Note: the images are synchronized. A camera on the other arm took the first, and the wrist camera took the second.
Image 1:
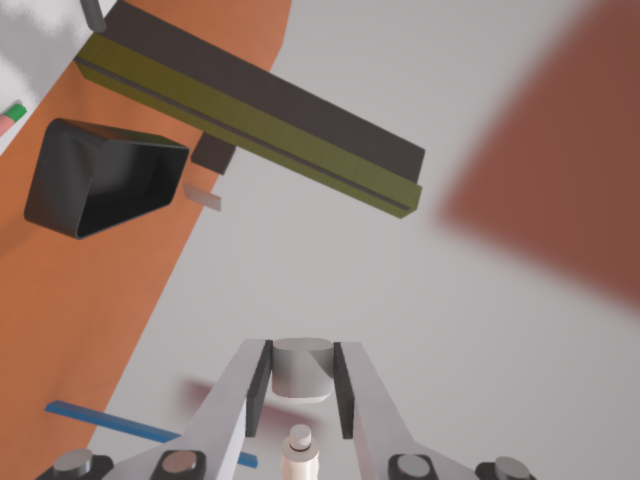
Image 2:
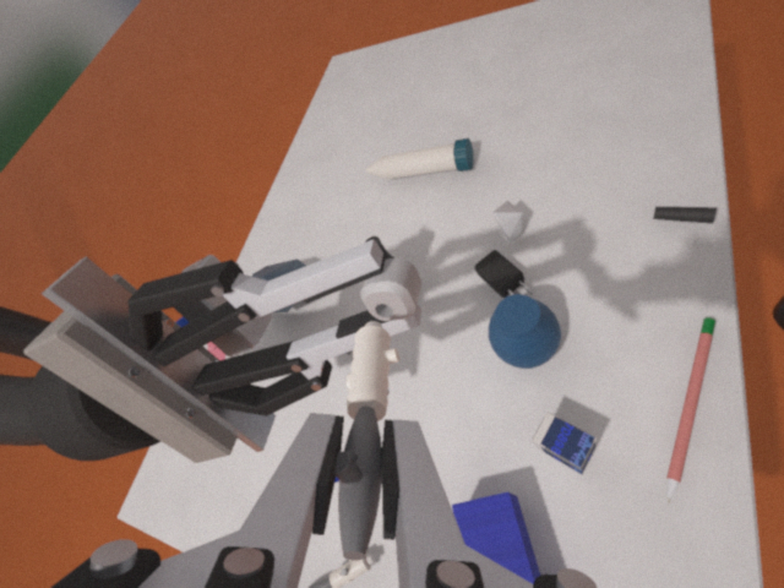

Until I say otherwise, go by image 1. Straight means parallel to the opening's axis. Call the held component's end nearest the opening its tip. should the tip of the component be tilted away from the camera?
yes

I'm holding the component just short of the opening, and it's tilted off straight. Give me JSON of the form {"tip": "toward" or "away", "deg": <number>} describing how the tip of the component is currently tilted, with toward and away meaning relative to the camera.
{"tip": "toward", "deg": 14.1}

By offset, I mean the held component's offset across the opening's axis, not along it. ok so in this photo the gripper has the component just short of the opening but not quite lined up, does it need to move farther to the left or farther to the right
farther to the left

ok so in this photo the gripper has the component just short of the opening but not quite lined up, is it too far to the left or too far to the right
too far to the right
